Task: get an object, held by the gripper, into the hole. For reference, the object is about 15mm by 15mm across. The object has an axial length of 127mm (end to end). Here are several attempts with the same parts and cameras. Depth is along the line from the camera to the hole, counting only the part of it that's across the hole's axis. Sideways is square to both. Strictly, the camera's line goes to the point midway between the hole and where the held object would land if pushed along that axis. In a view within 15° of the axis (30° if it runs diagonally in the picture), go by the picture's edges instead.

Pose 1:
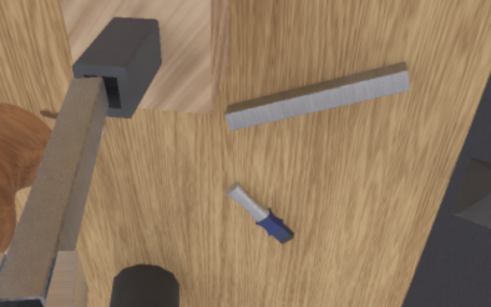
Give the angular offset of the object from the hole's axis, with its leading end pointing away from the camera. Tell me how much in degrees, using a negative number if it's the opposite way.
7.7
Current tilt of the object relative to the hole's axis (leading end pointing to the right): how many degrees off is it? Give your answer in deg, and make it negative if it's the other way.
-9.4
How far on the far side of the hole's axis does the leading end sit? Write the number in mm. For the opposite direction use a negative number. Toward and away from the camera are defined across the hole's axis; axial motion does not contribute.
-1.5
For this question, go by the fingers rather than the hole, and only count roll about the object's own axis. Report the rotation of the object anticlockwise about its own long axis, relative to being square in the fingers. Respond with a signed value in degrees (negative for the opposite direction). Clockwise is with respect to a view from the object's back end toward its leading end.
3.1
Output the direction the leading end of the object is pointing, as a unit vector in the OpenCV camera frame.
[-0.02, -0.69, 0.72]
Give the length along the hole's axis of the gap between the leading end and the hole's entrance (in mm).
8.7

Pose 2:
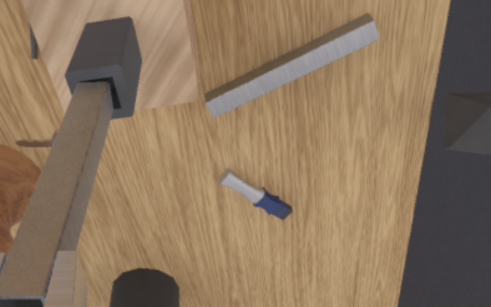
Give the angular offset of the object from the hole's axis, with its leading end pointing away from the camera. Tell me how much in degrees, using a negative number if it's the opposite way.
0.5
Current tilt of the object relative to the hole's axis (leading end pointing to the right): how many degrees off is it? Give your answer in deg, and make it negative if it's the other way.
1.1
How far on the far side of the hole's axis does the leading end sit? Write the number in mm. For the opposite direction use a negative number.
0.0
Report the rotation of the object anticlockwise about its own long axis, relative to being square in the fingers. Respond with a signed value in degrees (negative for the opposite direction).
0.0
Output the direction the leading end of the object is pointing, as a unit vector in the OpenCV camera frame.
[0.00, -0.68, 0.73]
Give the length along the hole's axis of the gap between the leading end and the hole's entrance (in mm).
2.9

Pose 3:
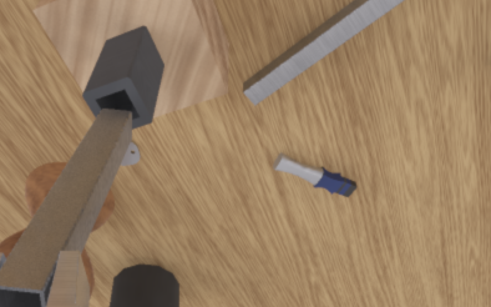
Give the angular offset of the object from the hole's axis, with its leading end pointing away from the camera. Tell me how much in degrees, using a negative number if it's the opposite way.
8.8
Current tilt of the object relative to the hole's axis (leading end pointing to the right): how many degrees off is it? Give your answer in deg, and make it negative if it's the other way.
4.7
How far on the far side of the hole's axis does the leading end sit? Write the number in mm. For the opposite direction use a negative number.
1.8
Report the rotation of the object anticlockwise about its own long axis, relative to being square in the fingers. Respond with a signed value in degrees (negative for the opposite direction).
-5.8
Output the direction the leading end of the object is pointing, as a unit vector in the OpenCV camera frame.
[0.07, -0.58, 0.81]
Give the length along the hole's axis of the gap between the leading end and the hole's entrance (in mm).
10.5

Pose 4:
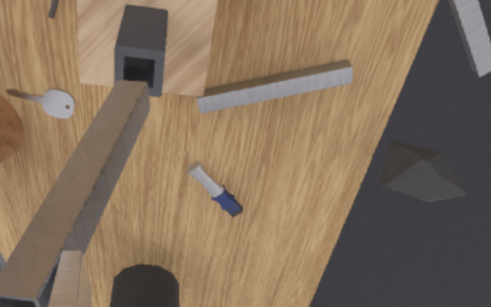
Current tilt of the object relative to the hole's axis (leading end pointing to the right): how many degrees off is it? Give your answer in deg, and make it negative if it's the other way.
9.9
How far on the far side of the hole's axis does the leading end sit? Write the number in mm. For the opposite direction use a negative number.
-9.7
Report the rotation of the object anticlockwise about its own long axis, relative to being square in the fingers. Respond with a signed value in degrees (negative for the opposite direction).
-0.1
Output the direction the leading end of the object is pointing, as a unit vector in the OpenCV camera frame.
[0.15, -0.68, 0.72]
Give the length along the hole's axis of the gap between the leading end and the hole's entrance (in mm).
43.4
